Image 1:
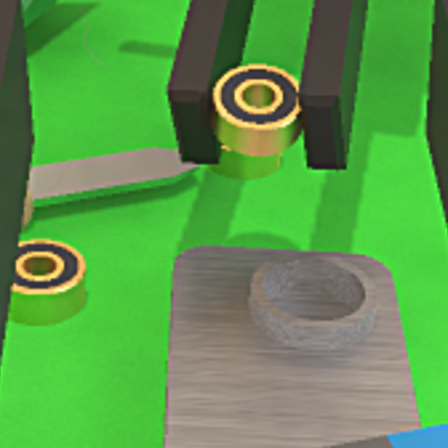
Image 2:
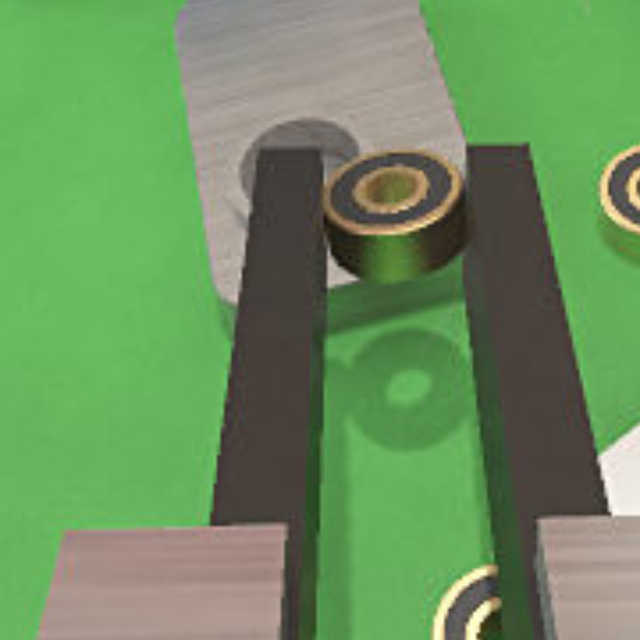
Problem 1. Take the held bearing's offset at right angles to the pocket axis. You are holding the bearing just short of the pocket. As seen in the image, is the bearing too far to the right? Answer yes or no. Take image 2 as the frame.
Yes
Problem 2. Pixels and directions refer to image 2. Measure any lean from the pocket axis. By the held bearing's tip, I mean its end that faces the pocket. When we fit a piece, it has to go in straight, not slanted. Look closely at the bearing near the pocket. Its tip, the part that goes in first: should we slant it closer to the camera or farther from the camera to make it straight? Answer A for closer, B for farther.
B
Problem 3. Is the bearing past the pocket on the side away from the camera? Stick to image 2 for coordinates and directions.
No
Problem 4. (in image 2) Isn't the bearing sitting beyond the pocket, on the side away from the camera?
No
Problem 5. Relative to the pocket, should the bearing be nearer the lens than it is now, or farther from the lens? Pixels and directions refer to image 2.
Farther
